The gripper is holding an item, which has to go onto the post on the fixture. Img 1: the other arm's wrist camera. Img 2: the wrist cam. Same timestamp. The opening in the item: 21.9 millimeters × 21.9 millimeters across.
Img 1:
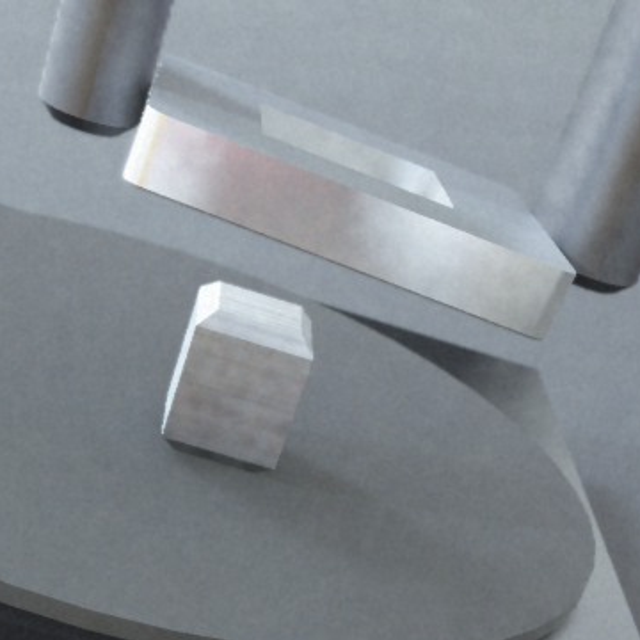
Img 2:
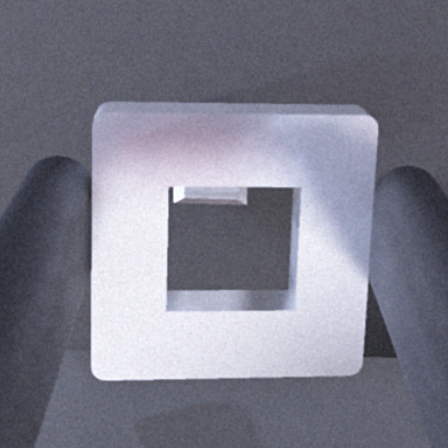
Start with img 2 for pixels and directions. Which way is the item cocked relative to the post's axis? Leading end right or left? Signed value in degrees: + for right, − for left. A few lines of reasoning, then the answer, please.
Leading end at (229, 231)
10 mm back along its center line: (234, 256)
If it were straight, that would be at (230, 259)
The difference has a component of 4.1 px right
At about 6.12 px/mm, that's 4.1 / 6.12 = 0.7 mm
Its rear end leans asin(0.7 / 10) = 4° that way, so its leading end points left
Final answer: -4
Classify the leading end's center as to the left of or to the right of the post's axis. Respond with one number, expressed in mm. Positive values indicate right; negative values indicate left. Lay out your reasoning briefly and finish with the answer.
Leading end at (229, 231), post at (211, 173)
Gap along the axis ≈ 13.8 mm
Pushed straight on, it lands at (228, 199)
Its miss has a component of 17.5 px right
Scale that way ≈ 5.2 px/mm
Offset = 17.5 / 5.2 = 3.4 mm
Final answer: 3.4
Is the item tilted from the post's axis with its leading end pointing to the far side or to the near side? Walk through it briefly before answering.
Leading end at (229, 231)
10 mm back along its center line: (234, 256)
If it were straight, that would be at (230, 259)
The difference has a component of 3.5 px to the near side
At about 5.59 px/mm, that's 3.5 / 5.59 = 0.6 mm
Its rear end leans asin(0.6 / 10) = 3° that way, so its leading end points to the far side
Final answer: far side
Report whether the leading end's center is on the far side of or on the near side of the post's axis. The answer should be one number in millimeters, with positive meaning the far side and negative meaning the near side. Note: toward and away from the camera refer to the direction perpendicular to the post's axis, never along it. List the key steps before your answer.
Img 2: leading end at (229, 231), post at (211, 173)
Img 1: leading end at (327, 218), post at (260, 307)
Let g be the gap along the axis, d the offset away from img 2's camera, and s the offset to the right in img 2
s ≈ 3.4 mm
In img 2 it looks 10.1 mm out along the axis: 0.38 g + 0.92 d - 0.03 s = 10.1
In img 1 it looks 11.7 mm out along the axis: 0.96 g - 0.29 d + 0.04 s = 11.7
Solving: g = 13.7 mm, d = 5.4 mm
Final answer: 5.4
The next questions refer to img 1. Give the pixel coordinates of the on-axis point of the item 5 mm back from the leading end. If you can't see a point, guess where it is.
(344, 175)
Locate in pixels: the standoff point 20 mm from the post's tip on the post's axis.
(314, 144)
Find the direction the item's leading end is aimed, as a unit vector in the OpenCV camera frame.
[-0.35, 0.83, 0.43]
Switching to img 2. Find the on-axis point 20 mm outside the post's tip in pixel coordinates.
(209, 219)
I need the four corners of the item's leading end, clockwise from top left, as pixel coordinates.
(96, 101), (367, 104), (351, 351), (95, 355)
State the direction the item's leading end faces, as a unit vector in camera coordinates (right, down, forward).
[-0.08, -0.17, 0.98]
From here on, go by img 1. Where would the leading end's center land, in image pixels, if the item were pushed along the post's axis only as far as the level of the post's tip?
(288, 330)
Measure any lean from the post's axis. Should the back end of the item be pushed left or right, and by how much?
Left, 3°
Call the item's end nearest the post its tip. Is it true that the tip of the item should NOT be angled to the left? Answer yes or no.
yes
